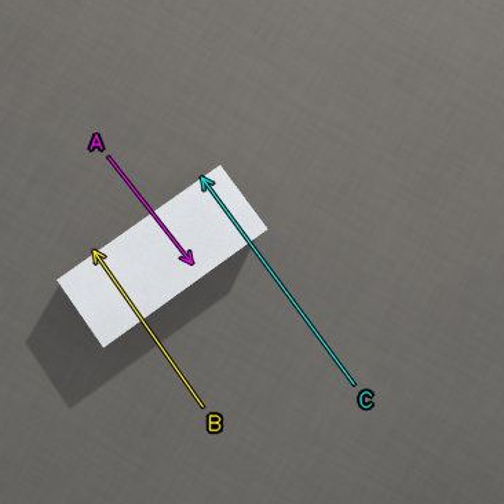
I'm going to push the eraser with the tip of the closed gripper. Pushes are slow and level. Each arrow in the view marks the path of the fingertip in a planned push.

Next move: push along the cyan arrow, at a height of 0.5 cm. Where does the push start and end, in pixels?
From (354, 384) to (201, 177)

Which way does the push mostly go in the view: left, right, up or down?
up

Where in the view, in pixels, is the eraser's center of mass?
(161, 255)

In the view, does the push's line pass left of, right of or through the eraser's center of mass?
Right of it

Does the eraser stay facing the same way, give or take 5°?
No
